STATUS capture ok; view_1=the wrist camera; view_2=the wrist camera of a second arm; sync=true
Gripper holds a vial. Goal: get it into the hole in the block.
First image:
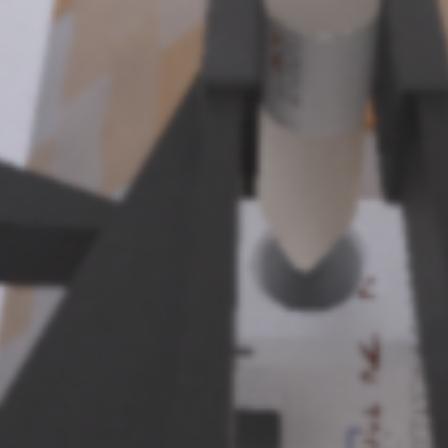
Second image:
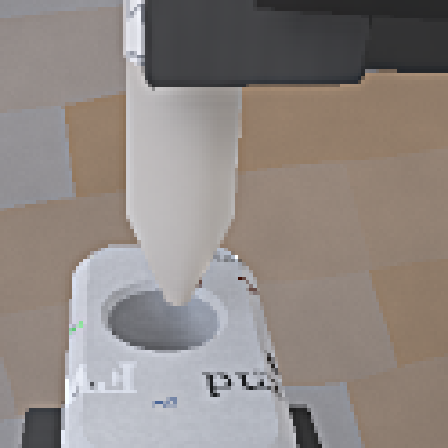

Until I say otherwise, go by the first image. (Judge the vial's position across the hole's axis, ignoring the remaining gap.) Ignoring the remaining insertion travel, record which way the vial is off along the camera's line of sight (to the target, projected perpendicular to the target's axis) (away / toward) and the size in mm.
Toward, 1.5 mm
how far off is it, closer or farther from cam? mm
closer, 1.5 mm
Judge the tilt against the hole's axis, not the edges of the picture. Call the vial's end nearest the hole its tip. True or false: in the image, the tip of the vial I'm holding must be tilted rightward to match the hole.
True
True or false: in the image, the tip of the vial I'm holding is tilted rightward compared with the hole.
False
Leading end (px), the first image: (303, 259)
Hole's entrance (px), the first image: (310, 262)
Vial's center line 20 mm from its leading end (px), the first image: (311, 150)
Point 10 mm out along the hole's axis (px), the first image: (307, 211)
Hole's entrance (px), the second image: (164, 313)
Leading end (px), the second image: (177, 299)
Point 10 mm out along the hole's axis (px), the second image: (166, 242)
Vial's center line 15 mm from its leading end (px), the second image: (181, 181)
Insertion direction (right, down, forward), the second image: [0.00, 0.81, 0.59]
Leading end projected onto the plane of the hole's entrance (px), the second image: (176, 316)
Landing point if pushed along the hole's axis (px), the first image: (304, 272)
